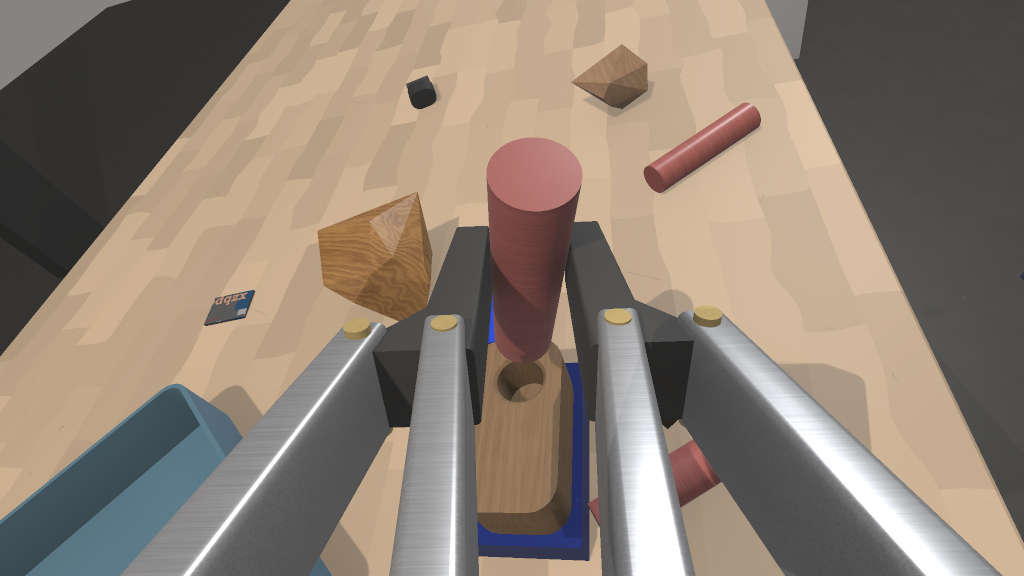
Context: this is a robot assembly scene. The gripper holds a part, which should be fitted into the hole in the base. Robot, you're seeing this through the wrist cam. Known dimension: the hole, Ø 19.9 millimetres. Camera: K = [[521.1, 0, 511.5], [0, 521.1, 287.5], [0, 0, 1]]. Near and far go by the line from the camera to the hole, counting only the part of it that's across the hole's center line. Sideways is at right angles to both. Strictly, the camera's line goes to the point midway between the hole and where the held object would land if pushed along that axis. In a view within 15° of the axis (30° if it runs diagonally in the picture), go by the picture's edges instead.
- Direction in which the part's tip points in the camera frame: [-0.01, 0.48, 0.88]
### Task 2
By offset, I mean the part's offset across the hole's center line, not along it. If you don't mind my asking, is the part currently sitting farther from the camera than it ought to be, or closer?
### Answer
closer
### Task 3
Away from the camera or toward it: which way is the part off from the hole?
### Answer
toward
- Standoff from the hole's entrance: 43.6 mm
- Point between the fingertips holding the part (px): (527, 254)
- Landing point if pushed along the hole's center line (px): (549, 397)
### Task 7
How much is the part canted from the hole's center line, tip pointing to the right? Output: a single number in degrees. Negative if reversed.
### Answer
-10
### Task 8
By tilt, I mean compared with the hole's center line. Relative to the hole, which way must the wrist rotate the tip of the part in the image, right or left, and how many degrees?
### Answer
Right, 10 degrees
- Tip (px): (523, 336)
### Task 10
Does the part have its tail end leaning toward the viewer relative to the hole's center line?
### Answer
Yes
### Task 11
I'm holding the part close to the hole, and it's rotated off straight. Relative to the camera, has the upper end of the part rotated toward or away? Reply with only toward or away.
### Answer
toward
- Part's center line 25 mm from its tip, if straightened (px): (502, 289)
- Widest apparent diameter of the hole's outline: 48 px
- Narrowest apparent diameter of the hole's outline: 41 px
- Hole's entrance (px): (519, 378)
